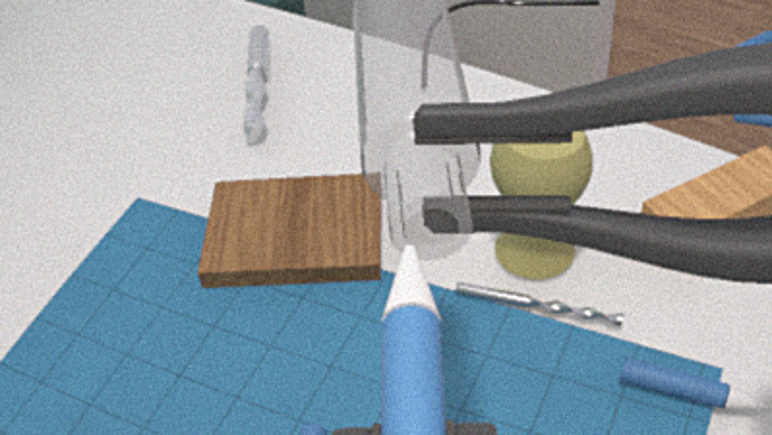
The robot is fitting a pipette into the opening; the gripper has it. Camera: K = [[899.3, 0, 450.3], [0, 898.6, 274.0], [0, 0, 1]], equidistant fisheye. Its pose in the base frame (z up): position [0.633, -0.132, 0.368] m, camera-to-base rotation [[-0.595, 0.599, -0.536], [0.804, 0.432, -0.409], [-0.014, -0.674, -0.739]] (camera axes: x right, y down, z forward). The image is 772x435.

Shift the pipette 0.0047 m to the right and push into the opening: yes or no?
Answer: No. Swing the pipette's back end 4 deg to the right, pivoting on its tip. Then make that move, and guide it straight in.
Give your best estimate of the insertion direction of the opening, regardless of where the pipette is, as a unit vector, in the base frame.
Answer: [-0.73, -0.68, -0.06]
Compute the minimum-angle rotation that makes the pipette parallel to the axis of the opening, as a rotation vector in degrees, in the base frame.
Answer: [0, -1, 4]
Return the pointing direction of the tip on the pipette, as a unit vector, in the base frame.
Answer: [-0.77, -0.63, -0.04]
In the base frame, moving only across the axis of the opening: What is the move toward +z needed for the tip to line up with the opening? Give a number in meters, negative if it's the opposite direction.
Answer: +0.0002
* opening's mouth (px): [431, 230]
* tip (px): [409, 249]
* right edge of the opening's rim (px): [459, 226]
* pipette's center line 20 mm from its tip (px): [411, 325]
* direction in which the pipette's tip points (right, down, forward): [-0.05, -0.71, 0.70]
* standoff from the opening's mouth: 0.0047 m
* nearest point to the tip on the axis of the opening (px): [433, 246]
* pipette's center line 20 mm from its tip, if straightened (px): [418, 324]
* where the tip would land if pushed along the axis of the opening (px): [407, 233]
